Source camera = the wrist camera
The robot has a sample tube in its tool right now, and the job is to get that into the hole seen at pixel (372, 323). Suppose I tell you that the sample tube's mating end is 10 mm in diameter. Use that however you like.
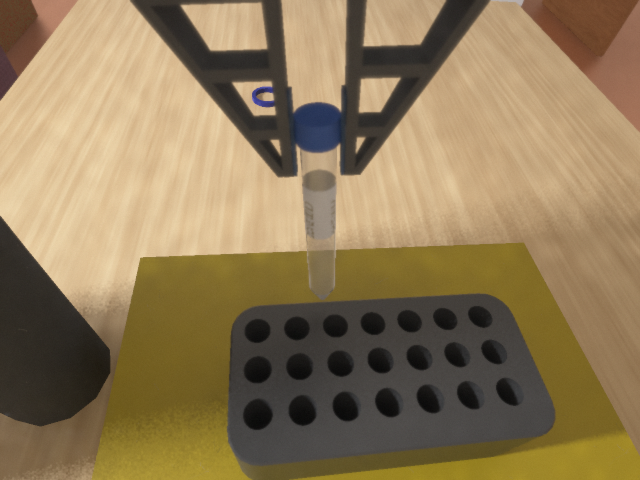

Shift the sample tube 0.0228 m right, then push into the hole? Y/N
No. Swing the sample tube's tail end 6° right, pivoting on its leading end. Then make that move, and slide it straight in.
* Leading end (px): (322, 297)
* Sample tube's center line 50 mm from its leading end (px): (319, 207)
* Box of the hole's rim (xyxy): [360, 312, 385, 335]
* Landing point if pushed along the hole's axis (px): (320, 308)
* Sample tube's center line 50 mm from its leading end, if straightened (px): (335, 214)
